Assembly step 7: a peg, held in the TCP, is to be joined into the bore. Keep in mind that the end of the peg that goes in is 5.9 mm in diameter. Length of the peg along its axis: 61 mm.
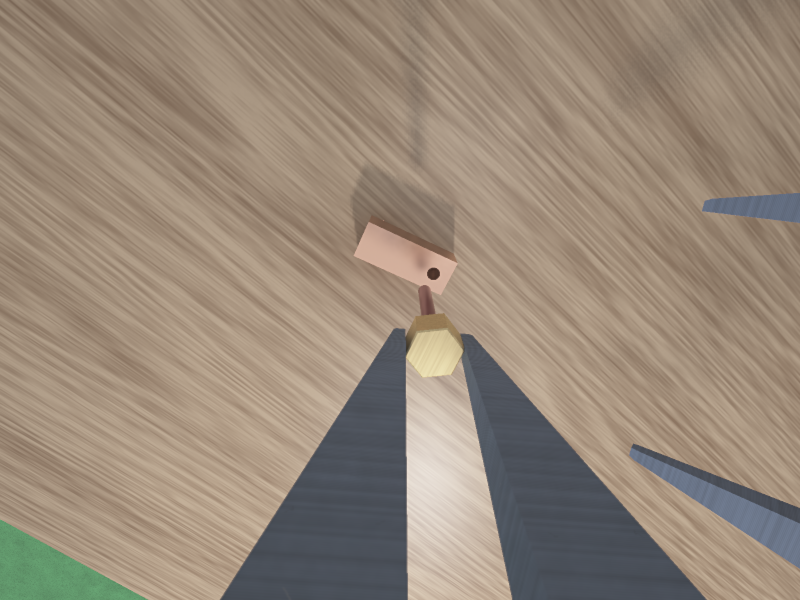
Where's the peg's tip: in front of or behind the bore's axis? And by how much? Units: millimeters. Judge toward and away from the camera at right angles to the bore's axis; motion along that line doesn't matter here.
behind, 0.8 mm
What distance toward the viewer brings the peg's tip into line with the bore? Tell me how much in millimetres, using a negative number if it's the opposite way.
0.8
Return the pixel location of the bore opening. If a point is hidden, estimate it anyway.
[433, 273]
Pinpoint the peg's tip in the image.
[424, 291]
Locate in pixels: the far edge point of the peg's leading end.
[425, 297]
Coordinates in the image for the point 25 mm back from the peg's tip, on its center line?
[427, 312]
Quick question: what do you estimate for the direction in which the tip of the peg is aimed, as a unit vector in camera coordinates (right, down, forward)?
[-0.01, -0.35, 0.94]
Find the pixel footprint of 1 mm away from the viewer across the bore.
1.9
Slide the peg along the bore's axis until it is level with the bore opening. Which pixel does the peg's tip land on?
[422, 277]
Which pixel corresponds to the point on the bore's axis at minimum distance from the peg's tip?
[436, 287]
